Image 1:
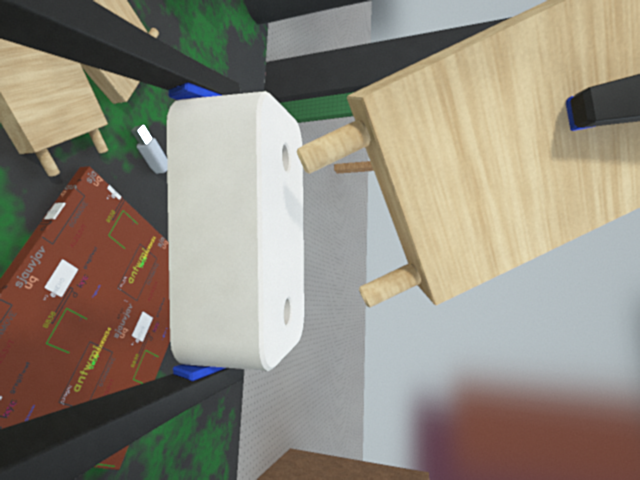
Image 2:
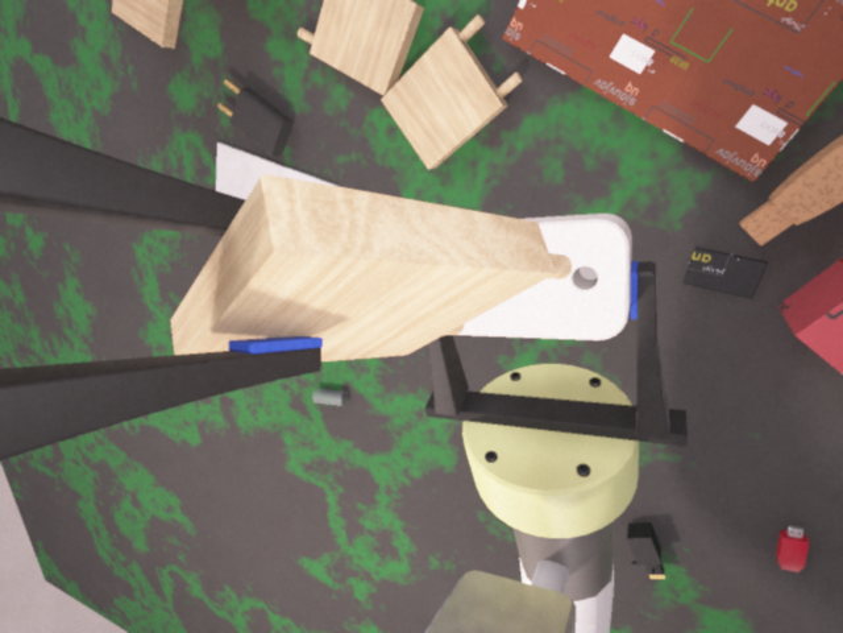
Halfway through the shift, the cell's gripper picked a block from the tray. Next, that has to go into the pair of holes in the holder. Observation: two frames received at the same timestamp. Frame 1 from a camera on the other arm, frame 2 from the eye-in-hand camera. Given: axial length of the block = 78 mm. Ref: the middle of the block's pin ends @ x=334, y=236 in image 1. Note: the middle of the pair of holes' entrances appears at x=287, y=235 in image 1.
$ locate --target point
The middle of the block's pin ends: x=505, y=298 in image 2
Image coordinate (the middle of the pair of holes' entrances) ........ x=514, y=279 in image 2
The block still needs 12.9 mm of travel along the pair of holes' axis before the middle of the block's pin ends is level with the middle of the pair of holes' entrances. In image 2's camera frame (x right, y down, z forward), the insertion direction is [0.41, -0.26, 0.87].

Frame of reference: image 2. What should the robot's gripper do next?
Swing the block's rear end 26° to the right and 10° toward the bottom of the picture, pivoting on its tip. Turn it 26° clockwise, as seen from its rear end. Move the block 1 mm to the left and 3 mm toward the top of the picture. Then push it straight in.
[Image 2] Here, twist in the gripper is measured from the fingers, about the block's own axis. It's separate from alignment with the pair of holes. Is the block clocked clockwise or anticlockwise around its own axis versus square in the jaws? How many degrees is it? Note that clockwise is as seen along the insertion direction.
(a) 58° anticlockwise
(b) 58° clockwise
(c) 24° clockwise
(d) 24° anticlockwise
d
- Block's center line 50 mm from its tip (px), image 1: x=520, y=147
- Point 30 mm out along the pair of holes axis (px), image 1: x=406, y=234
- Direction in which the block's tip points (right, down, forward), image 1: [-0.90, 0.43, 0.00]
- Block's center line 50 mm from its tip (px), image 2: x=348, y=296
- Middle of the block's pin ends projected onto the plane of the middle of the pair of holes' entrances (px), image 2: x=516, y=289
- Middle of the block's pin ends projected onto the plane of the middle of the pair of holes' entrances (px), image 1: x=283, y=236
